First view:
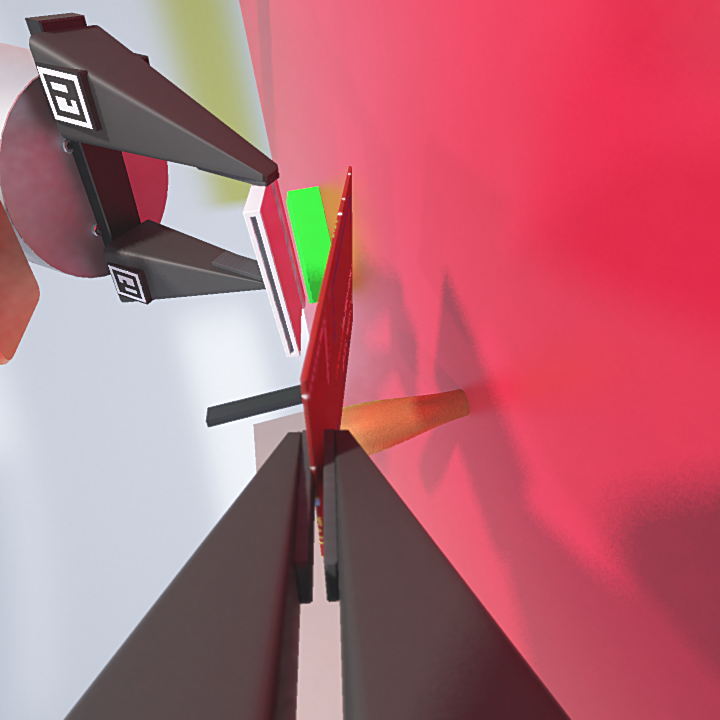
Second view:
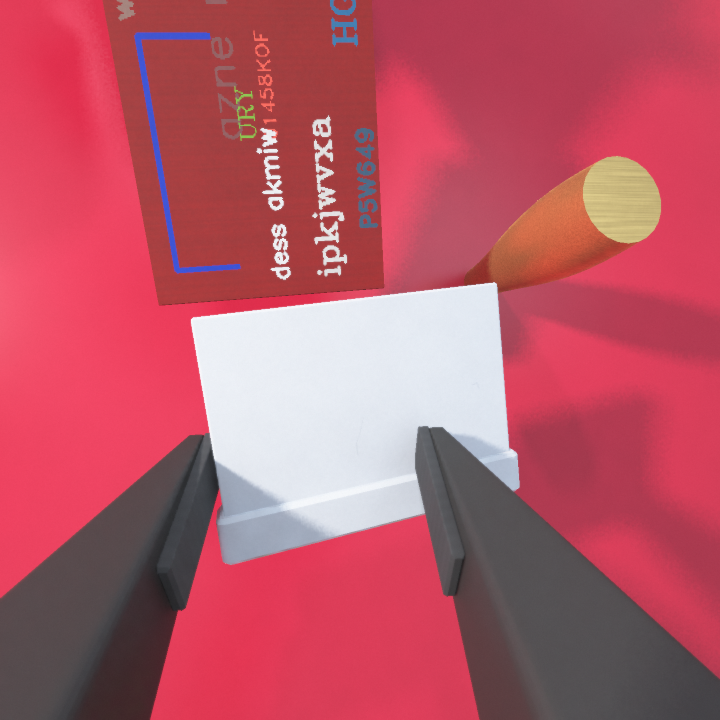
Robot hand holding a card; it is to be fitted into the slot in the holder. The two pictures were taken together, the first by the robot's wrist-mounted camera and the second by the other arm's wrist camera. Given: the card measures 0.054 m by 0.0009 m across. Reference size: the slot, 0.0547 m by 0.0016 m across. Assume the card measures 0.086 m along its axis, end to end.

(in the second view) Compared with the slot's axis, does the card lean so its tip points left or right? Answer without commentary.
left
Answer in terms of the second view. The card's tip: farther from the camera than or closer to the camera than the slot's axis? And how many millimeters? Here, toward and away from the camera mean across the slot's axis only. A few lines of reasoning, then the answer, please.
The second view: tip at (275, 296), slot at (354, 299)
The first view: tip at (351, 253), slot at (275, 293)
Let g be the gap along the axis, d the offset away from the second view's camera, and s the offset to the right in the second view
s ≈ -16.5 mm
In the second view it looks 2.8 mm out along the axis: 1.0 g - 0.01 d = 2.8
In the first view it looks 22.3 mm across the axis (right is positive): 0.98 d + 0.18 s = 22.3
Solving: g = 3.1 mm, d = 25.8 mm
Answer: farther, 25.8 mm
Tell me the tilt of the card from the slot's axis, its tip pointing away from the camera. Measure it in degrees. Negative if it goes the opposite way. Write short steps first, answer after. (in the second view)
Tip at (275, 296)
50 mm back along its center line: (249, 61)
If it were straight, that would be at (244, 76)
The difference has a component of 18.2 px closer to the camera
At about 2.56 px/mm, that's 18.2 / 2.56 = 7.1 mm
Its tail end leans asin(7.1 / 50) = 8° that way, so its tip points farther from the camera
Answer: 8
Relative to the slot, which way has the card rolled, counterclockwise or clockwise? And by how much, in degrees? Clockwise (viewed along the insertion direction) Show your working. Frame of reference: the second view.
Across its tip, its midline runs from (165, 305) to (378, 288)
Matched to the slot, that would run from (162, 306) to (375, 287)
So it's rolled about 7° clockwise
Answer: clockwise, 7°
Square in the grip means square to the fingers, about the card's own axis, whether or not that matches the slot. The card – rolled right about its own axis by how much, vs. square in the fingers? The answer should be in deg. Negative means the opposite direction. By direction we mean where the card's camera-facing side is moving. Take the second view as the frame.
0
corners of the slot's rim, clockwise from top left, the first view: (251, 219), (256, 219), (294, 352), (290, 352)
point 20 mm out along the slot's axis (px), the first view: (271, 326)
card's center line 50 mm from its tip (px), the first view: (335, 355)
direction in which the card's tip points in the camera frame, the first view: [0.06, -0.67, 0.74]
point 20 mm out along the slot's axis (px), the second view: (341, 189)
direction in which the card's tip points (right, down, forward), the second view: [0.06, 0.96, 0.27]
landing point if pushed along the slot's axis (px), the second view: (277, 309)
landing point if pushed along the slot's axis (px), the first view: (350, 249)
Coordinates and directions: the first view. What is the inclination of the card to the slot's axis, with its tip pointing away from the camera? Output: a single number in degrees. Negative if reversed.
-3
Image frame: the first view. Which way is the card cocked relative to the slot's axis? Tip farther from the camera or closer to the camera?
closer
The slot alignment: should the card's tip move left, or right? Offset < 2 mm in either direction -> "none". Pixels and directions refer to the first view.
left
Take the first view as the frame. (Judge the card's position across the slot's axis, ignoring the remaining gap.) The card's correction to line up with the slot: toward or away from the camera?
Away
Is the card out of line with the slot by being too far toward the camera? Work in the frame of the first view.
Yes
